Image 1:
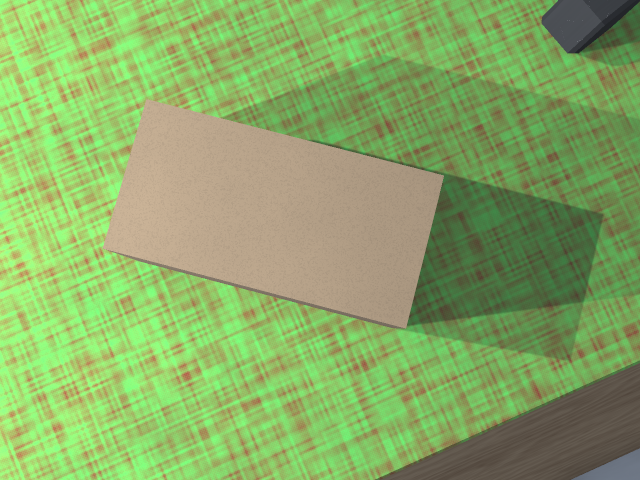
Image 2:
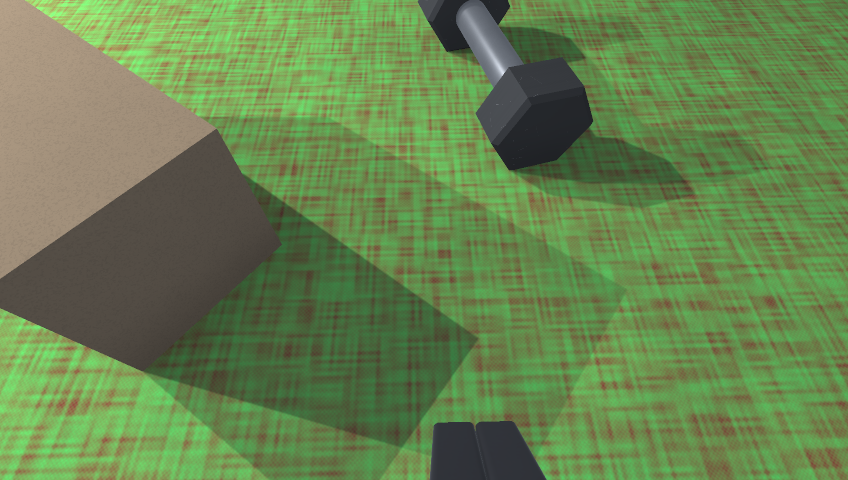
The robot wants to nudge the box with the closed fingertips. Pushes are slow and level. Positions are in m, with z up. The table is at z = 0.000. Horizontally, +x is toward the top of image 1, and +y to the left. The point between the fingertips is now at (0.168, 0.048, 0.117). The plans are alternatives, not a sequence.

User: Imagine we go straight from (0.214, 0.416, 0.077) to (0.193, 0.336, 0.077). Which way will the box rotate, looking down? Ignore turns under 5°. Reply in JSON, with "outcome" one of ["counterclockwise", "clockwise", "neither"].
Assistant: {"outcome": "counterclockwise"}

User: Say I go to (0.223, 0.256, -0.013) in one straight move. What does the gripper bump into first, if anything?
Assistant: The box

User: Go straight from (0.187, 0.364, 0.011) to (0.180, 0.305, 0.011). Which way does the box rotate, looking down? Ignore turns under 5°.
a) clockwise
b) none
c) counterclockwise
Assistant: b

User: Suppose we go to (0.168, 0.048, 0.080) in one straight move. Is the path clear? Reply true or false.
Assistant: true

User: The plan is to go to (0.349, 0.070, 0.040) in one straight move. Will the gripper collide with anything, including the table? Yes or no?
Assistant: Yes

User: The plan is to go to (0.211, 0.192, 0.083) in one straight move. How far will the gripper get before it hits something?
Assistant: About 0.141 m
